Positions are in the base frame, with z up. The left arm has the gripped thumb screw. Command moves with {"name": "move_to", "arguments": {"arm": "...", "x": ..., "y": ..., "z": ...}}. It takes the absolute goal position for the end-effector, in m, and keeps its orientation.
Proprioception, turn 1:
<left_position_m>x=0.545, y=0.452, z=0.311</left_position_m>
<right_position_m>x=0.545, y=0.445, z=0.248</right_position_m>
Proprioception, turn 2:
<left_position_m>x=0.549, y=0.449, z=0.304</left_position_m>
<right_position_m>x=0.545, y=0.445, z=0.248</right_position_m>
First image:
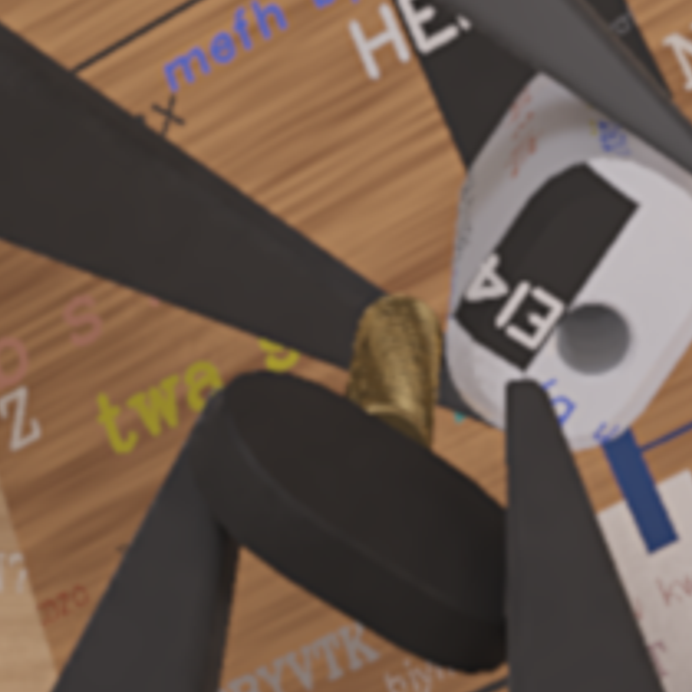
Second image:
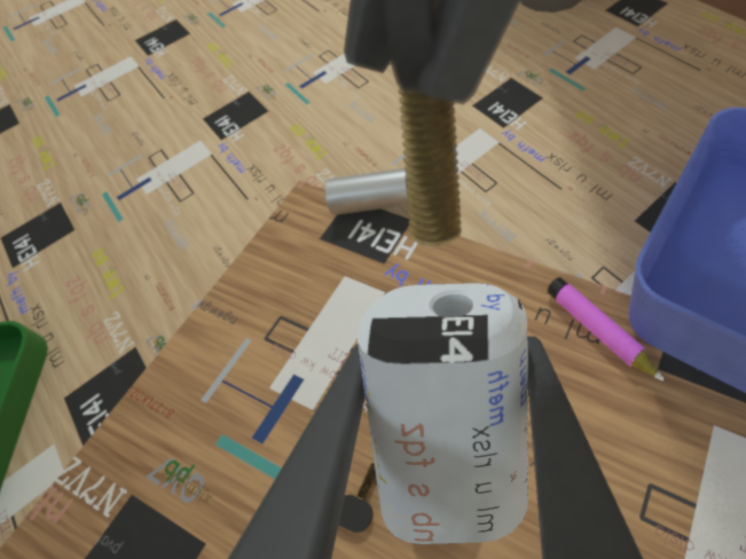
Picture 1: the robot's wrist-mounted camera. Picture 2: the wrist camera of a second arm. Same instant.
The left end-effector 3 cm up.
{"name": "move_to", "arguments": {"arm": "left", "x": 0.549, "y": 0.449, "z": 0.334}}
